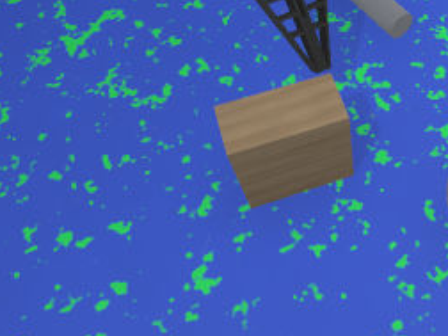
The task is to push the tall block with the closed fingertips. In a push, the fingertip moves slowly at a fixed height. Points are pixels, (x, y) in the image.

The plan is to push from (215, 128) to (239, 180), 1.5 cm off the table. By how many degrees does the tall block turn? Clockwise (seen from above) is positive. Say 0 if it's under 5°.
-27

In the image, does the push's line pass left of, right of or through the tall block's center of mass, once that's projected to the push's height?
Left of it
